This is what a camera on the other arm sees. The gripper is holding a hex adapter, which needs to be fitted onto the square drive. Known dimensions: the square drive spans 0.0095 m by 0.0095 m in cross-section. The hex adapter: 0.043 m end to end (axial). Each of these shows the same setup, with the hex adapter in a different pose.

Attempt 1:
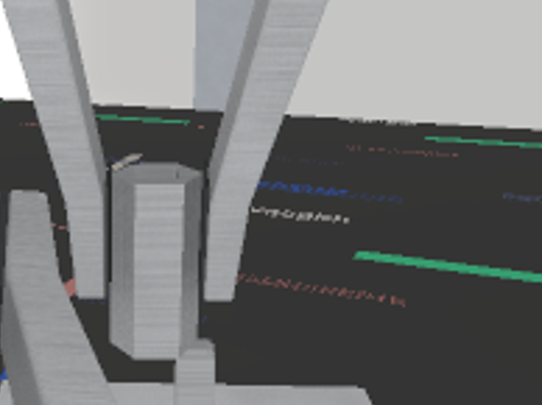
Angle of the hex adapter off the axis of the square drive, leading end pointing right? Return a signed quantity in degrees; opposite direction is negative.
0
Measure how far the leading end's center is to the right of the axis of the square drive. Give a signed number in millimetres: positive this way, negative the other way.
-10
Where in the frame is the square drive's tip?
(195, 344)

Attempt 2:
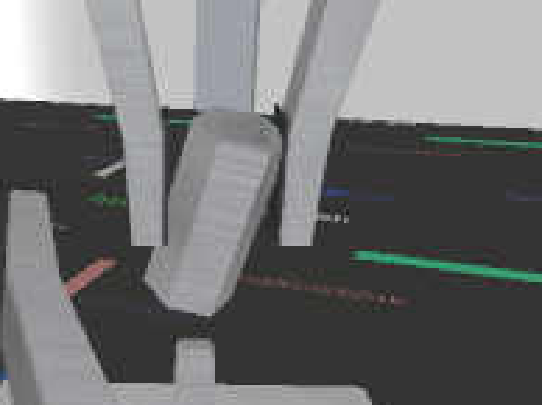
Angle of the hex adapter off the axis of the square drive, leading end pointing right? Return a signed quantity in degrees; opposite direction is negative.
-14
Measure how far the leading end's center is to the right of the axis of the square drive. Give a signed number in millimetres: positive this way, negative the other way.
-2
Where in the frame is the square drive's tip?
(195, 344)

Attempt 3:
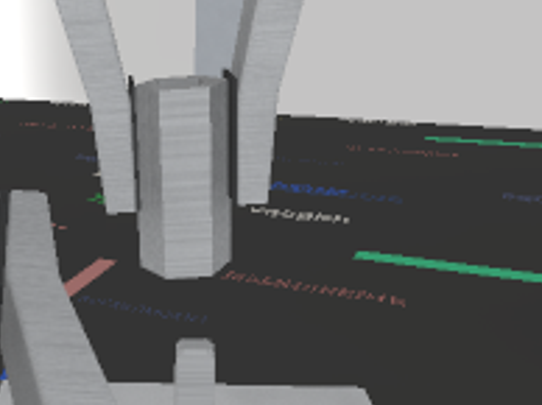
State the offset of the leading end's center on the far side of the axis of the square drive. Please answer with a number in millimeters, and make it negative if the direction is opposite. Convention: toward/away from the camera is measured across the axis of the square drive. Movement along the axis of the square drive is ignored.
+2
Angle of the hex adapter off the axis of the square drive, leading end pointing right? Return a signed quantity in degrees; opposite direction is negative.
+3
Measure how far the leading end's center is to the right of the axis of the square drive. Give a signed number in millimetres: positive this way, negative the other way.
-3
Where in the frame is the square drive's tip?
(195, 344)

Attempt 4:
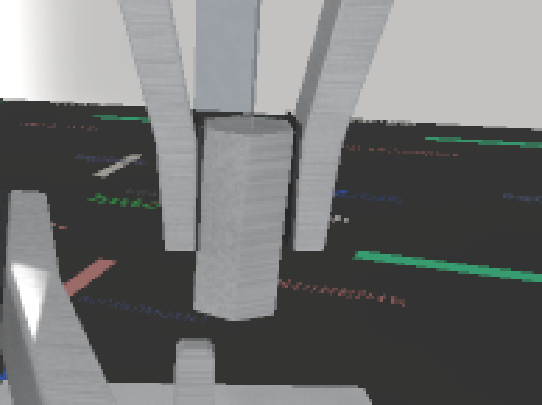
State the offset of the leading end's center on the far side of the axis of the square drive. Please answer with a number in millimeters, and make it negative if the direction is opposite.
0
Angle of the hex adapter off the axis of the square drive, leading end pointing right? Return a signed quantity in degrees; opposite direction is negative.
-2
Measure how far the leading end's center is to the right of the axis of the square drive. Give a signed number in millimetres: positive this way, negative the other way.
+9
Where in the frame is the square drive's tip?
(195, 344)

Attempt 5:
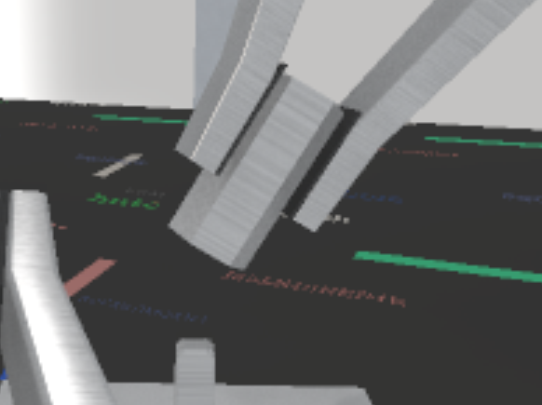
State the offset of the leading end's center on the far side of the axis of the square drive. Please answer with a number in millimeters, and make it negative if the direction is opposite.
+5
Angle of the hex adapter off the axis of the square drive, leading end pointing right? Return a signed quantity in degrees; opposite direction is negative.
-30
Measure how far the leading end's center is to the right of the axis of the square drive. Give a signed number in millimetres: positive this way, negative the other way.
+2
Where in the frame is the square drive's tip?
(195, 344)

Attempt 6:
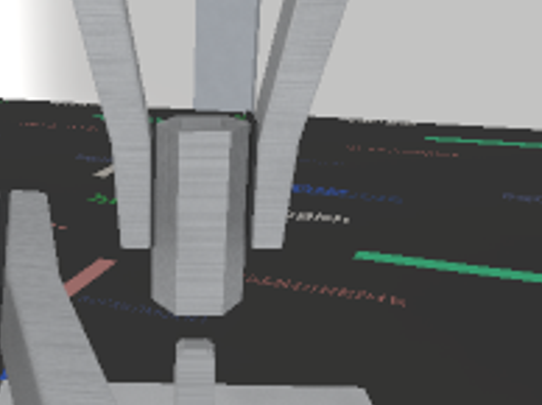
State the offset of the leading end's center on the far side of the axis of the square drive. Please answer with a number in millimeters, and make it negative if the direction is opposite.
0
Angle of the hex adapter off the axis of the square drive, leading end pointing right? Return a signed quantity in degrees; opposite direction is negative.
0
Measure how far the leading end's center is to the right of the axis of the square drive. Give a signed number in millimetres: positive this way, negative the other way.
0
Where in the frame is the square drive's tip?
(195, 344)

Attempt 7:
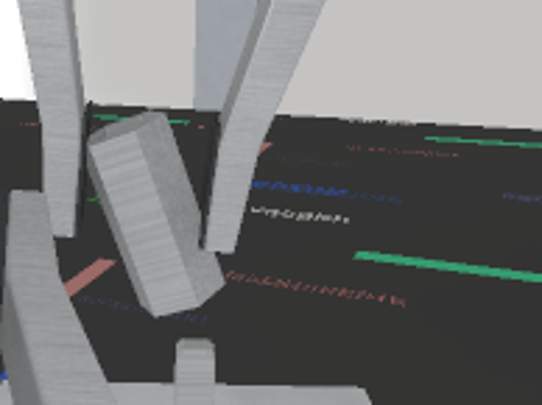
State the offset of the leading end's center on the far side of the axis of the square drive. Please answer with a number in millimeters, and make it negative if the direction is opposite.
-2
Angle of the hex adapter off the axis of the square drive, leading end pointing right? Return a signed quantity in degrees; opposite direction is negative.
+20
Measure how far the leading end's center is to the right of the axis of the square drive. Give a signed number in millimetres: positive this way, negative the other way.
-3
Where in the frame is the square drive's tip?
(195, 344)

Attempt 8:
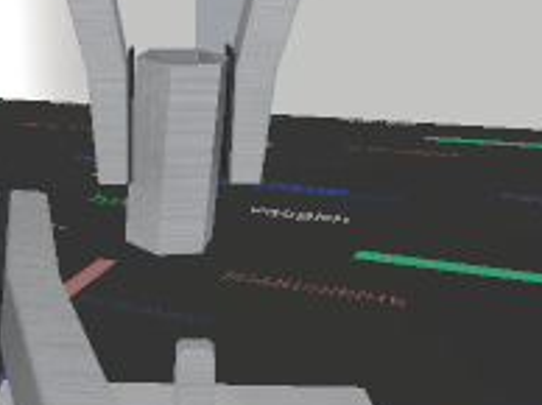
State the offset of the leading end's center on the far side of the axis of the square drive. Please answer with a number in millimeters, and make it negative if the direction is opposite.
+3
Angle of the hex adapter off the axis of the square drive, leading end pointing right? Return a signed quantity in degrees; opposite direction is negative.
-3
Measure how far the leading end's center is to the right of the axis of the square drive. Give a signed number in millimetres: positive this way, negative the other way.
-7
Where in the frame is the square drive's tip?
(195, 344)
